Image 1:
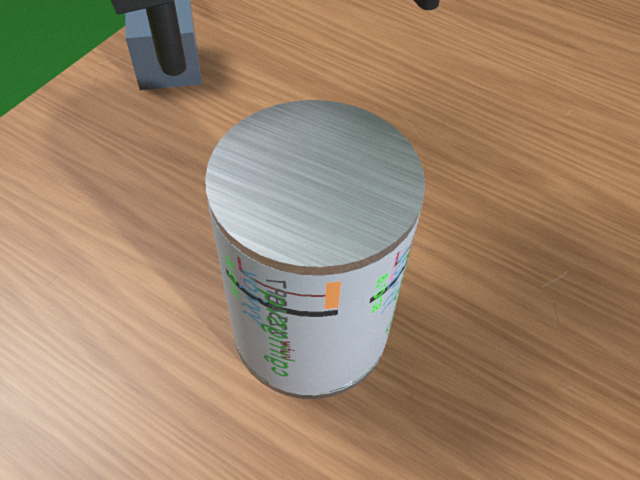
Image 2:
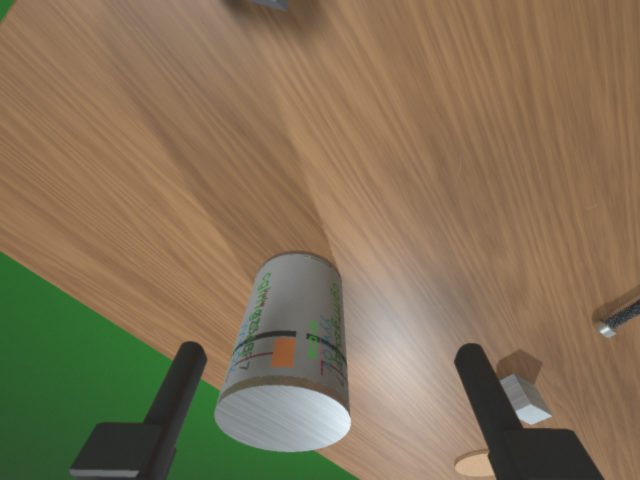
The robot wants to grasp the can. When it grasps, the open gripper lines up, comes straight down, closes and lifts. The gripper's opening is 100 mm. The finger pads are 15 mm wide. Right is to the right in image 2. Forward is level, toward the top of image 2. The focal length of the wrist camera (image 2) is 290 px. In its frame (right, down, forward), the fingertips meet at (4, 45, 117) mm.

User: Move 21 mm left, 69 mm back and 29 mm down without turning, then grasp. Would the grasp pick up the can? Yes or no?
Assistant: Yes

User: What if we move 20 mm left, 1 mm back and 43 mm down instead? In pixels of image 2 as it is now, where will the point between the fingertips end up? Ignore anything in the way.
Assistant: (290, 281)

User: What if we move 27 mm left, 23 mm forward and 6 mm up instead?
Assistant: (252, 324)

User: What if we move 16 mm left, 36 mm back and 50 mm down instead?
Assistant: (302, 317)

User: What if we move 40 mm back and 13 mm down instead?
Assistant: (327, 379)

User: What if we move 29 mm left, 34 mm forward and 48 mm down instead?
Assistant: (268, 218)

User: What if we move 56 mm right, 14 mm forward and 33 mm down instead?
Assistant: (449, 274)

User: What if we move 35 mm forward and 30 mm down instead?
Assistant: (330, 239)

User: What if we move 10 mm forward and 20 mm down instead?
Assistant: (329, 298)
